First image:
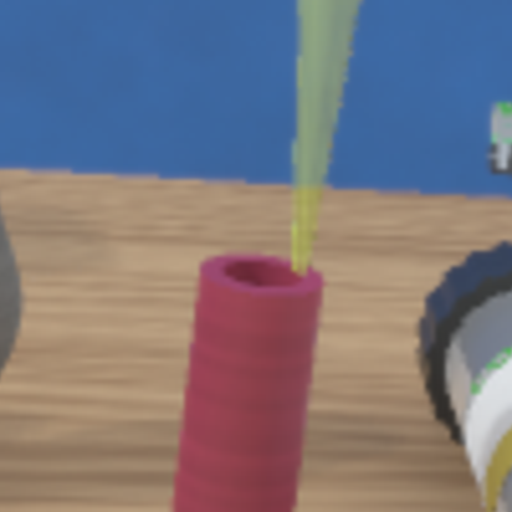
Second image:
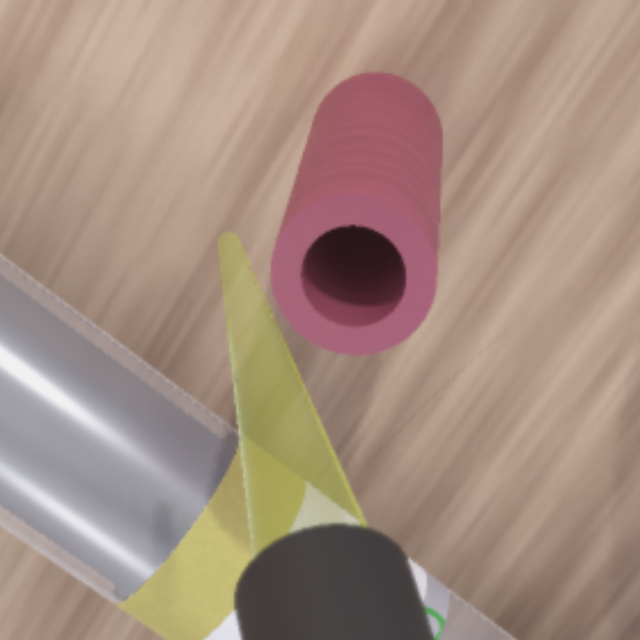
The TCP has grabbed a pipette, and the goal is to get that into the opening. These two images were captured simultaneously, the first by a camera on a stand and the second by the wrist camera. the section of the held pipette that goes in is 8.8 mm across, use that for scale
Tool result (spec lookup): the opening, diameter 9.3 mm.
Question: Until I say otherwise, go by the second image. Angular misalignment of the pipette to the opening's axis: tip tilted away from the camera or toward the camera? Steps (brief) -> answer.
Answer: Tip at (228, 241)
30 mm back along its center line: (288, 461)
If it were straight, that would be at (175, 379)
The difference has a component of 59.2 px away from the camera
At about 12.81 px/mm, that's 59.2 / 12.81 = 4.6 mm
Its back end leans asin(4.6 / 30) = 9° that way, so its tip points toward the camera
Answer: toward

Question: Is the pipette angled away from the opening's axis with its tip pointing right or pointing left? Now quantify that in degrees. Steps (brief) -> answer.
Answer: Tip at (228, 241)
30 mm back along its center line: (288, 461)
If it were straight, that would be at (175, 379)
The difference has a component of 130.4 px right
At about 14.31 px/mm, that's 130.4 / 14.31 = 9.1 mm
Its back end leans asin(9.1 / 30) = 18° that way, so its tip points left
Answer: 18° left

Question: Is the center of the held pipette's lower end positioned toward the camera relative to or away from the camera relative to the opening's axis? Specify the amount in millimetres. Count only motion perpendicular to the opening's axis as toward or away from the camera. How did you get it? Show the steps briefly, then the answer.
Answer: The second image: tip at (228, 241), opening at (353, 276)
The first image: tip at (299, 273), opening at (262, 274)
Let g be the gap along the axis, d the offset away from the second image's camera, and s the offset to the right in the second image
s ≈ -11.1 mm
In the second image it looks -1.0 mm out along the axis: 0.34 g + 0.94 d + 0.1 s = -1.0
In the first image it looks 0.6 mm out along the axis: 0.95 g + 0.15 d + 0.28 s = 0.6
Solving: g = 4.1 mm, d = -1.4 mm
Answer: 1.4 mm toward
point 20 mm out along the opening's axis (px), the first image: (282, 109)
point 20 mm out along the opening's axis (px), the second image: (338, 363)
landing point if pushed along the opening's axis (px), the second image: (234, 226)
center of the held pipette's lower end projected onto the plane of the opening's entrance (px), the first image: (295, 307)

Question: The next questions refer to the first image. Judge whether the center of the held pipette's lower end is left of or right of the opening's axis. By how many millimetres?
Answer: 4.2 mm right

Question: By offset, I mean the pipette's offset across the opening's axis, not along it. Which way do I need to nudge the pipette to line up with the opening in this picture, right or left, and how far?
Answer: Left, 4.2 mm
